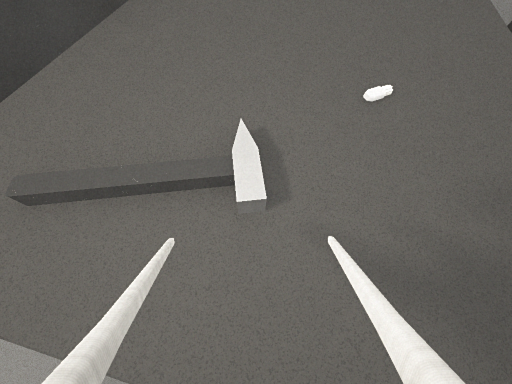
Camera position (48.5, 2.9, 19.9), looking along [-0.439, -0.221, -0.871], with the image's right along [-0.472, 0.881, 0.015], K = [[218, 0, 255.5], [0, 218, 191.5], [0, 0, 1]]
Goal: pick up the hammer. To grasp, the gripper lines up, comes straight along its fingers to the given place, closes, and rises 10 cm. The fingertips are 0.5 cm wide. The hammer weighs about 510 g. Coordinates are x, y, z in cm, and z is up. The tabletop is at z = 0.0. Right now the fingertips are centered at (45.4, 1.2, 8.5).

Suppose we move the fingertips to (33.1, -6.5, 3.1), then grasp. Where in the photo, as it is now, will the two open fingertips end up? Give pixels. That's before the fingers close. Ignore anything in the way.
(205, 122) and (282, 122)

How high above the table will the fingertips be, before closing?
3.1 cm

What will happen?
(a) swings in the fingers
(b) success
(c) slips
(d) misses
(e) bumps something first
d
